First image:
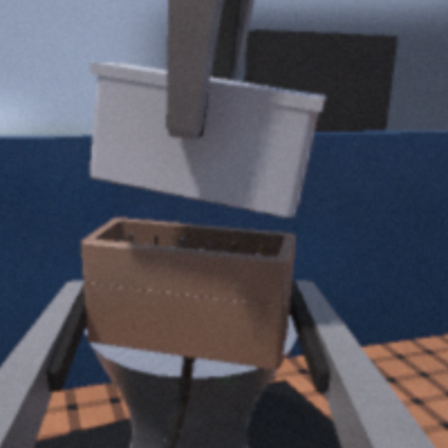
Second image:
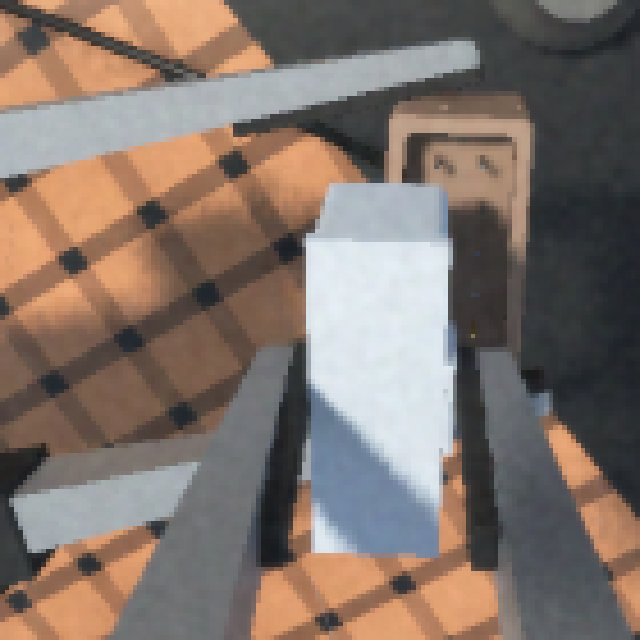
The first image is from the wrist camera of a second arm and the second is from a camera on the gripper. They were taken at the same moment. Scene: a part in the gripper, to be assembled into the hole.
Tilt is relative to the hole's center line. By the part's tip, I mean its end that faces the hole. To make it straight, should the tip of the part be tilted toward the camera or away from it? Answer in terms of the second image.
The tip should be tilted 7° away from the camera.
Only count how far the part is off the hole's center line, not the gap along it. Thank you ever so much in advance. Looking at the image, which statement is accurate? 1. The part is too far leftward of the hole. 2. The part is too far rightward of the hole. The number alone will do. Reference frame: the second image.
1
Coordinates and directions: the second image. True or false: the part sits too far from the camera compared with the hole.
True
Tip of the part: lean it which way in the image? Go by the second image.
Right
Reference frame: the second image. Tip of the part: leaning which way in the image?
Left
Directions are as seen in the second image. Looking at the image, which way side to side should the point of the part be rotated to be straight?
Right
